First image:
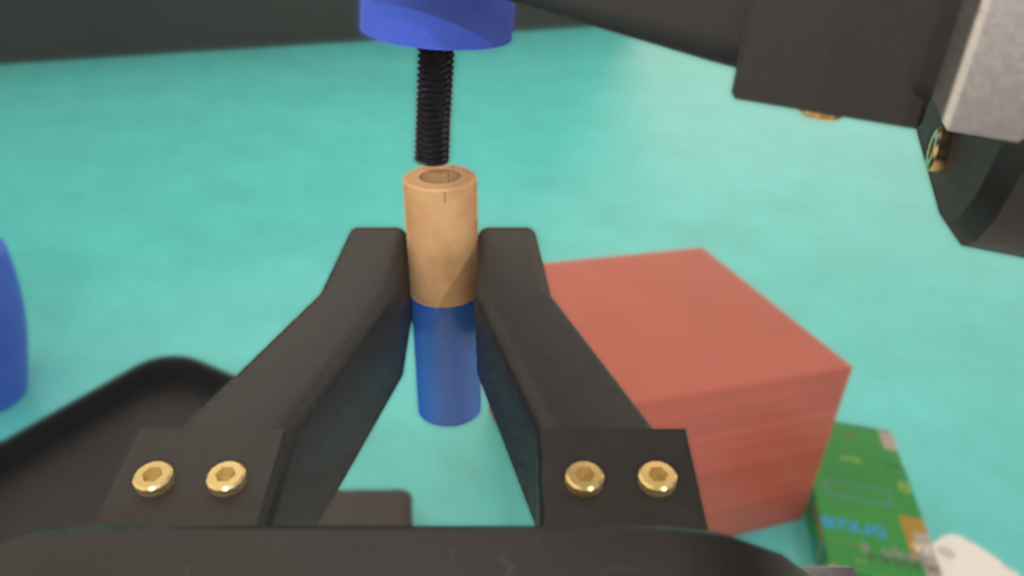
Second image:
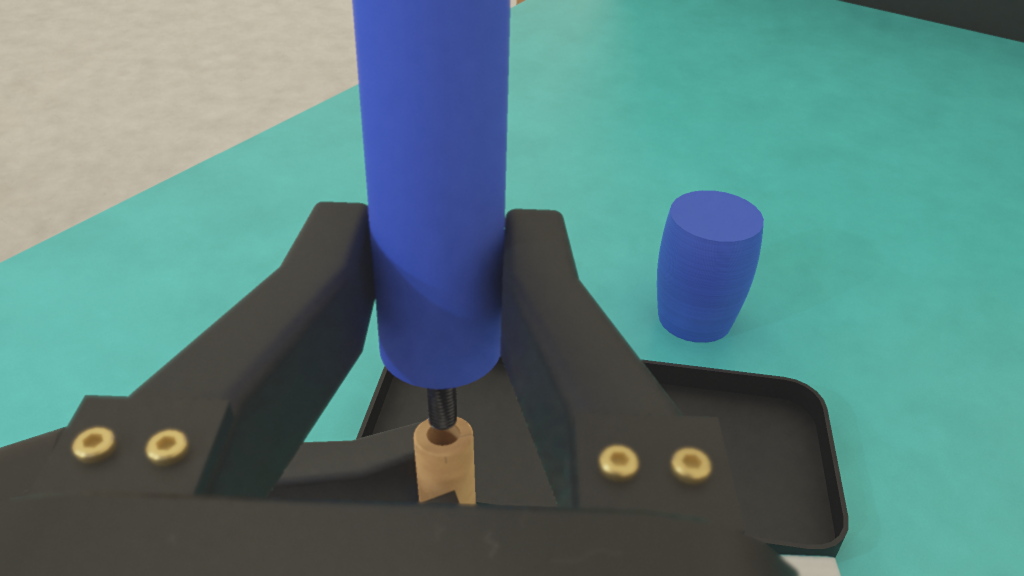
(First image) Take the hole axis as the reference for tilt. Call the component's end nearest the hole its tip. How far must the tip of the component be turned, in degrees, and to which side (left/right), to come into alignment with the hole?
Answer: 5 degrees, right
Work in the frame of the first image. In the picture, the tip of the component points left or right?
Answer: left
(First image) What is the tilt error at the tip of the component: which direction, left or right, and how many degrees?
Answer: Left, 5°
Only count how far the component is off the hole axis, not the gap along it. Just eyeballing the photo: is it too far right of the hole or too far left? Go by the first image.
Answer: It's too far left.
